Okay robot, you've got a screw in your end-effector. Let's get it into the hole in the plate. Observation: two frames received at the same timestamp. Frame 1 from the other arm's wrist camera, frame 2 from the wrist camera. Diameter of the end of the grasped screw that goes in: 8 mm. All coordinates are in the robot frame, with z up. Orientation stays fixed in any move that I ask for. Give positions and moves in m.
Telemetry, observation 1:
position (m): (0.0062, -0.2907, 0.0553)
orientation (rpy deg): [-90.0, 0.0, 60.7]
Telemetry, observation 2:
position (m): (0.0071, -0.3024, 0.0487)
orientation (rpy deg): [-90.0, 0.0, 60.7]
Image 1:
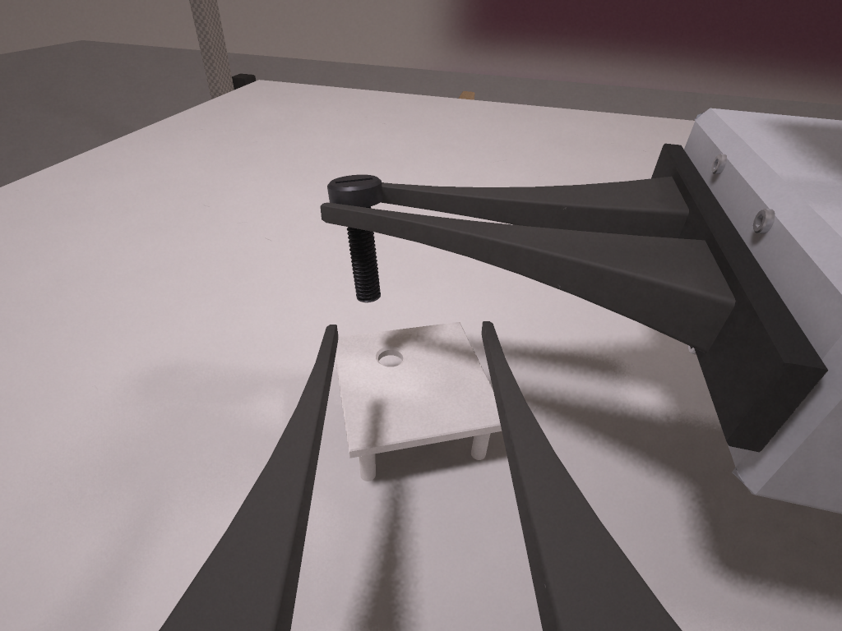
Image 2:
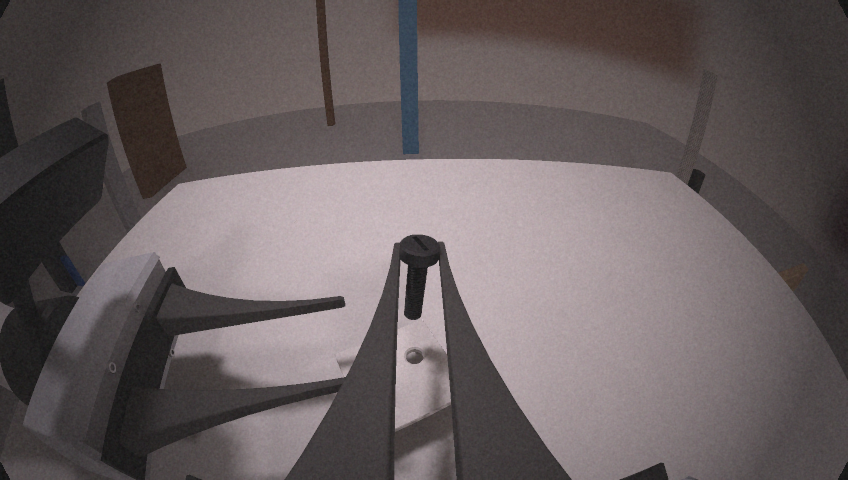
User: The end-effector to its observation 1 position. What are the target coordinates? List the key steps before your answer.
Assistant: Now at (0.0071, -0.3024, 0.0487)
Move by (-0.0009, 0.0117, 0.0066)
x: 0.0071 - 0.0009 = 0.0062
y: -0.3024 + 0.0117 = -0.2907
z: 0.0487 + 0.0066 = 0.0553
So: (0.0062, -0.2907, 0.0553)
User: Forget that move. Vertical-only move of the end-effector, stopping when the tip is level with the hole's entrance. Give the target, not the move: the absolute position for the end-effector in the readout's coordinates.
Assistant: (0.0071, -0.3024, 0.0247)
